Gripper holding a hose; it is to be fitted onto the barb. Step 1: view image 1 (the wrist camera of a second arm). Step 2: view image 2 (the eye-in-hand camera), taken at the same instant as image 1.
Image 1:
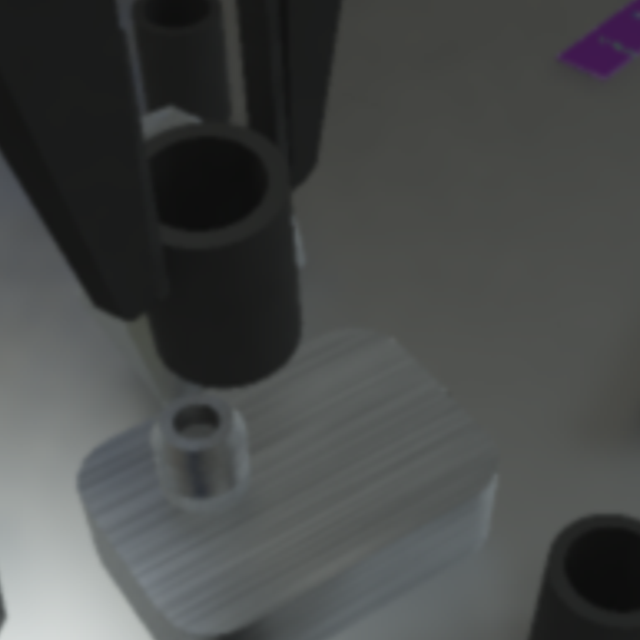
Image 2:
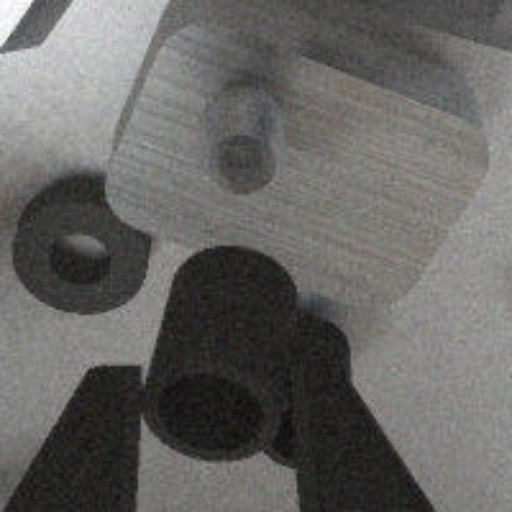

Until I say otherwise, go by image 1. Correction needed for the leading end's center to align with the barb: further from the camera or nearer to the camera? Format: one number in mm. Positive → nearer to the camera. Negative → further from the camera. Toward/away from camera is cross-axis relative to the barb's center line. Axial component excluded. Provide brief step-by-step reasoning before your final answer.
Image 1: leading end at [228, 329], barb at [196, 421]
Image 2: leading end at [234, 295], barb at [241, 165]
Let g be the gap along the axis, d the offset away from image 1's camera, and s the offset to the right in image 1
s ≈ 6.6 mm
In image 1 it looks 12.1 mm out along the axis: 0.67 g + 0.74 d - 0.02 s = 12.1
In image 2 it looks 21.3 mm out along the axis: 0.52 g - 0.6 d + 0.62 s = 21.3
Solving: g = 25.5 mm, d = -6.6 mm
Answer: -6.6
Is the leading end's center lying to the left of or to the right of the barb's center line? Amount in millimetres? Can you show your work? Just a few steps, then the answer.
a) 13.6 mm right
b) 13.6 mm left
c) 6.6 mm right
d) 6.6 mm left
Leading end at [228, 329], barb at [196, 421]
Gap along the axis ≈ 25.7 mm
Pushed straight on, it lands at [241, 447]
Its miss has a component of 41.2 px to the right
Scale that way ≈ 6.28 px/mm
Offset = 41.2 / 6.28 = 6.6 mm
Answer: c
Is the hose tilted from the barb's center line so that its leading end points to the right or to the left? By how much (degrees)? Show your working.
Leading end at [228, 329]
20 mm back along its center line: [210, 228]
If it were straight, that would be at [214, 216]
The difference has a component of 6.0 px to the left
At about 7.9 px/mm, that's 6.0 / 7.9 = 0.8 mm
Its tail end leans asin(0.8 / 20) = 2° that way, so its leading end points to the right
Answer: Right, 2 deg
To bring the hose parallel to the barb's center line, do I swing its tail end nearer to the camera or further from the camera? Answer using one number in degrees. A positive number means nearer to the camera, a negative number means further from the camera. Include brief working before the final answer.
If it were straight, the hose would be seen about 46° from end-on
It's seen about 40° from end-on
Its tail end leans 46 - 40 = 6° nearer to the camera, so its leading end points further from the camera
Answer: -6
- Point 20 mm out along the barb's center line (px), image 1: [182, 331]
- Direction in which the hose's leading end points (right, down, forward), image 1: [0.01, 0.50, 0.87]
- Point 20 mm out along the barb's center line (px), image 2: [238, 228]
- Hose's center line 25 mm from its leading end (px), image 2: [212, 400]
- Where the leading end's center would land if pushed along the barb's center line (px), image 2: [238, 210]
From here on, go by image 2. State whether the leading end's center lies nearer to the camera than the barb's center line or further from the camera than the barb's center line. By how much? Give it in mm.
Further, 9.3 mm
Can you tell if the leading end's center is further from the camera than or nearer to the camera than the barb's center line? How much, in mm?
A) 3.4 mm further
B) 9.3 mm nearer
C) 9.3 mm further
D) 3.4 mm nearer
C
